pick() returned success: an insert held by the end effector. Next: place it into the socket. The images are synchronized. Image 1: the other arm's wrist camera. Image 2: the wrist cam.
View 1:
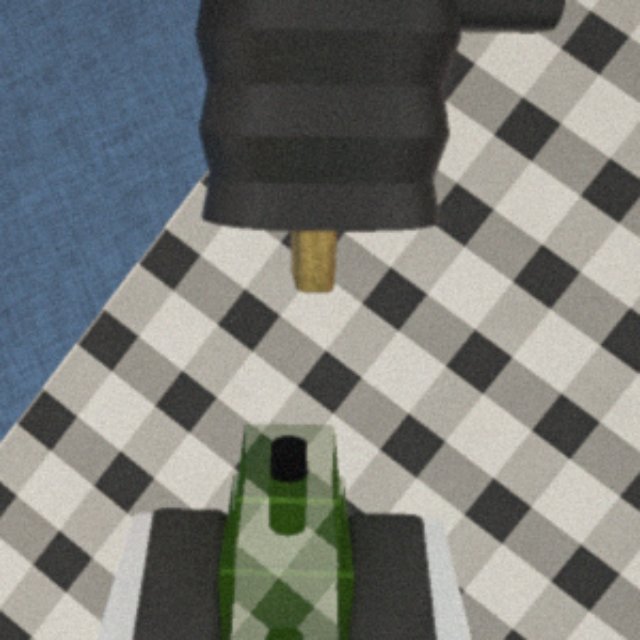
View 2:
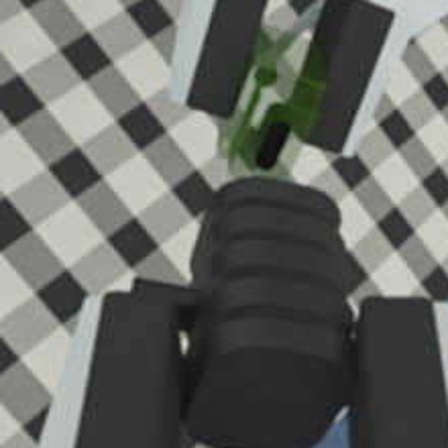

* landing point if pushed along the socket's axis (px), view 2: (258, 154)
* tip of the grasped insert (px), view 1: (311, 281)
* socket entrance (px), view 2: (272, 146)
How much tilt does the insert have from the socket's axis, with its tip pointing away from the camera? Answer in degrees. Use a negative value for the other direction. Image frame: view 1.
-4
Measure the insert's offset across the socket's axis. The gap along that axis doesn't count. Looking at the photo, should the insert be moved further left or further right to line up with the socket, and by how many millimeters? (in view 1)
Further left, 1.6 mm
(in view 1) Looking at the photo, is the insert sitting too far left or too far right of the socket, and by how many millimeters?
Too far right, 1.6 mm
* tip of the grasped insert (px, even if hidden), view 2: (262, 217)
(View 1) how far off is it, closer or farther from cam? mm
farther, 2.3 mm
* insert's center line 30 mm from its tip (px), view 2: (266, 385)
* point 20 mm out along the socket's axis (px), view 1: (294, 248)
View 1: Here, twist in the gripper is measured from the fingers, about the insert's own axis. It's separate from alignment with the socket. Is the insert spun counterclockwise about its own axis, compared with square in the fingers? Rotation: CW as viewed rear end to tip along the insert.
no
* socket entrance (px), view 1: (289, 457)
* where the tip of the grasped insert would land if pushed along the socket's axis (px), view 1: (305, 447)
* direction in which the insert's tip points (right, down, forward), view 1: [-0.01, 0.87, 0.49]
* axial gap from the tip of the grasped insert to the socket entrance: 16.6 mm
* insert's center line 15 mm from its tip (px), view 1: (318, 87)
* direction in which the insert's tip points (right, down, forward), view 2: [0.00, -0.75, 0.67]
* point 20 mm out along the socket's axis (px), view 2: (279, 223)
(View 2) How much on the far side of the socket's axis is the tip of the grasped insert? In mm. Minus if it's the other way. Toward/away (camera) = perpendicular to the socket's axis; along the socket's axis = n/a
+1.3
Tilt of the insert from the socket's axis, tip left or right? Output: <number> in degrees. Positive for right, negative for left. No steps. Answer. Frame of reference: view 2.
+1
